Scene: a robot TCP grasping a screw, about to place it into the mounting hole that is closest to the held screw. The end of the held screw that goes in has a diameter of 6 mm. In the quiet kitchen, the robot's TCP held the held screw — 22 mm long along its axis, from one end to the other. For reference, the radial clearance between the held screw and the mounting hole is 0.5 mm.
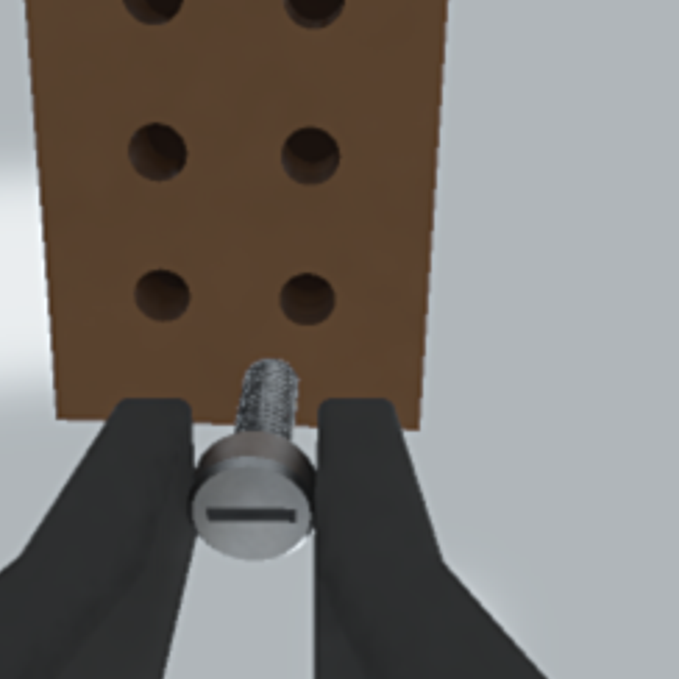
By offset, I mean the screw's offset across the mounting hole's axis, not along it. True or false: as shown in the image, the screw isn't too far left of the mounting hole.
False

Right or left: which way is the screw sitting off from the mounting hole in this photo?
left

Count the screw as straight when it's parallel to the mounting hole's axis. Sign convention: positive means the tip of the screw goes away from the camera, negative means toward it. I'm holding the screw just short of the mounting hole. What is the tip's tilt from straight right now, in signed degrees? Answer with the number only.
-6

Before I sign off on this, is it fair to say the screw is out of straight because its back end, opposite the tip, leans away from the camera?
Yes

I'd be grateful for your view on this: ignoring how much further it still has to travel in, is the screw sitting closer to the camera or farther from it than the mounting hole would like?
farther

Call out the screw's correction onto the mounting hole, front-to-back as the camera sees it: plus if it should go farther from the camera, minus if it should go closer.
-3.5 mm
